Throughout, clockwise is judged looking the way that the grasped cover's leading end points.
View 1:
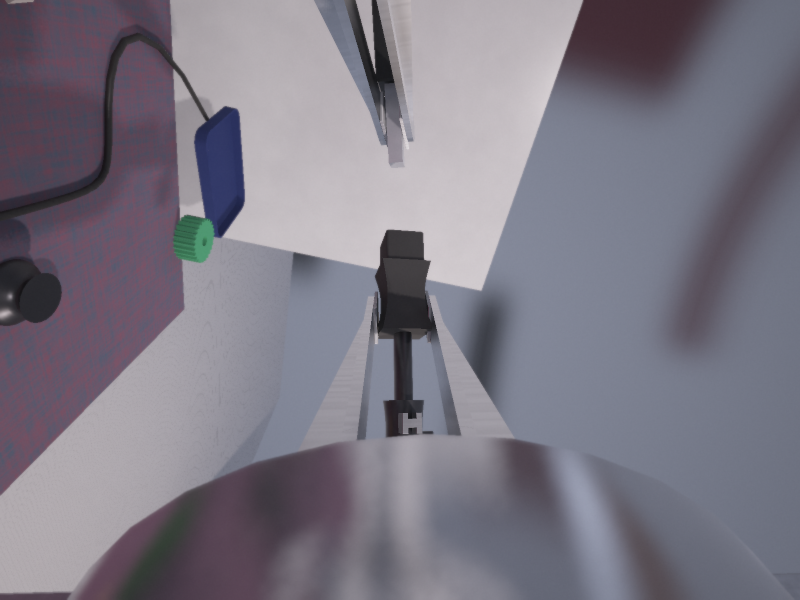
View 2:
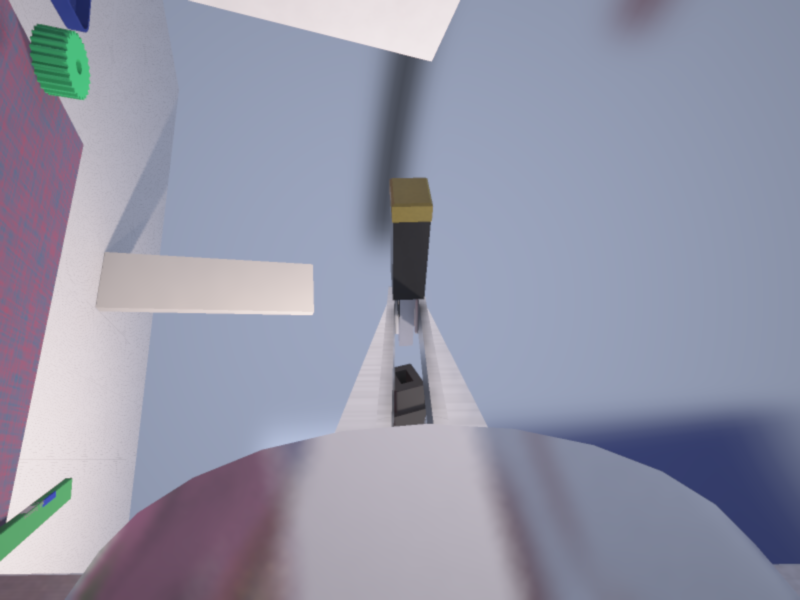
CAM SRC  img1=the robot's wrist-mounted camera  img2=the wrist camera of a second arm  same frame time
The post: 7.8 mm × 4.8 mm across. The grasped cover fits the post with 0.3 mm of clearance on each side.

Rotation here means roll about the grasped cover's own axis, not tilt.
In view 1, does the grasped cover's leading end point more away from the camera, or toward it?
Away
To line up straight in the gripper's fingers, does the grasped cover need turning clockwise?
No
